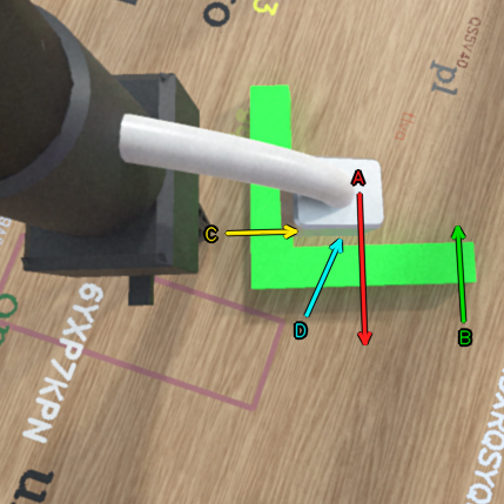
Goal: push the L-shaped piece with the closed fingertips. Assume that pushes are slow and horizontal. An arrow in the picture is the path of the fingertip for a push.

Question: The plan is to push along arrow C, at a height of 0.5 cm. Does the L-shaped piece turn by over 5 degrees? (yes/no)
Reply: no
